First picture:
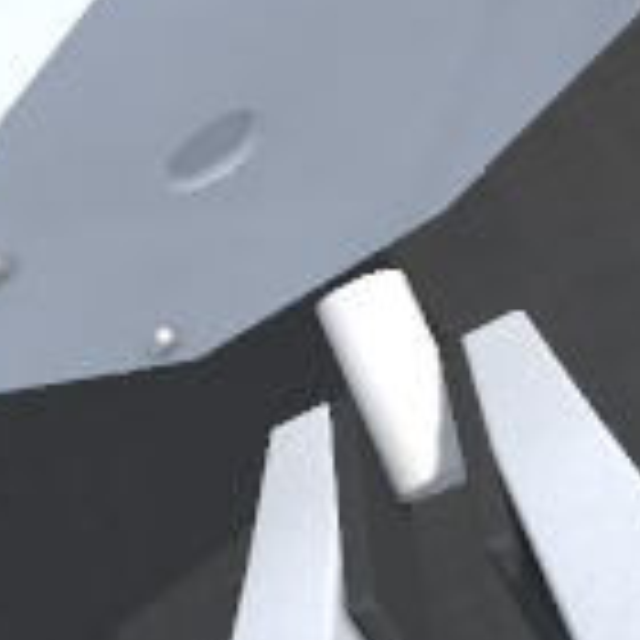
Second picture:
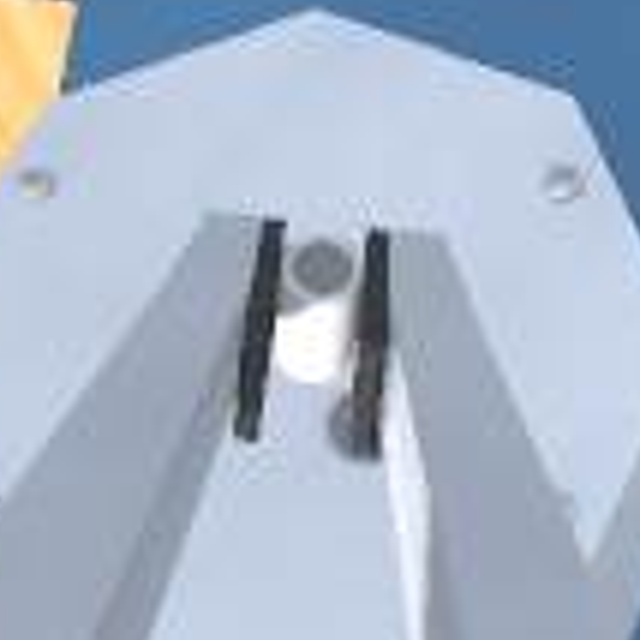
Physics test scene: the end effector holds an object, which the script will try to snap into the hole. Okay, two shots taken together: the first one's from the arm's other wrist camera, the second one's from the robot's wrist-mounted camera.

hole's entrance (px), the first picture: [216, 150]
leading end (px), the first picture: [359, 292]
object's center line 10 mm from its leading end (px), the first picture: [413, 412]
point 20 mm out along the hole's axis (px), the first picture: [355, 343]
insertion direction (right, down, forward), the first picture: [-0.53, -0.72, 0.44]
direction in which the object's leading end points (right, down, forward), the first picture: [-0.37, -0.84, 0.41]
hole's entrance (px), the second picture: [368, 419]
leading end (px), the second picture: [314, 347]
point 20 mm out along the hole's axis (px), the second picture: [338, 327]
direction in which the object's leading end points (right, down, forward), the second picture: [-0.07, 0.54, 0.84]
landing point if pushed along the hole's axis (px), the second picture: [341, 424]
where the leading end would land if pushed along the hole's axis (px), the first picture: [239, 127]
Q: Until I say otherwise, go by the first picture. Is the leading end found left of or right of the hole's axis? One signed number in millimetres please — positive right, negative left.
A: 2.6
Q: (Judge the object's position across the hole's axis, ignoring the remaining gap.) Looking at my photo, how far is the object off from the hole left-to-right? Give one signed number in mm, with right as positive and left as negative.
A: +2.6 mm
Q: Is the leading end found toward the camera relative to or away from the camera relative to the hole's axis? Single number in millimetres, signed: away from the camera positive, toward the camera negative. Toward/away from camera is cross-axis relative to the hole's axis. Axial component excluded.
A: -0.9
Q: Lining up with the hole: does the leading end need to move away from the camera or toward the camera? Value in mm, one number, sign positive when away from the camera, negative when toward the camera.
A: 0.9
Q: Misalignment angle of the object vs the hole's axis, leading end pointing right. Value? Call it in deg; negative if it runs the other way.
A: 12
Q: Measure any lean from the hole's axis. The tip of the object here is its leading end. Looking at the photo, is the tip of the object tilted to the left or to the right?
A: To the right.
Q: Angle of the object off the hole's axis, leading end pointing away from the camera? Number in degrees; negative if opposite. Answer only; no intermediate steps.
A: -2
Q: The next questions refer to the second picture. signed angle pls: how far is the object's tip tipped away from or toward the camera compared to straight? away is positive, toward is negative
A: +4°
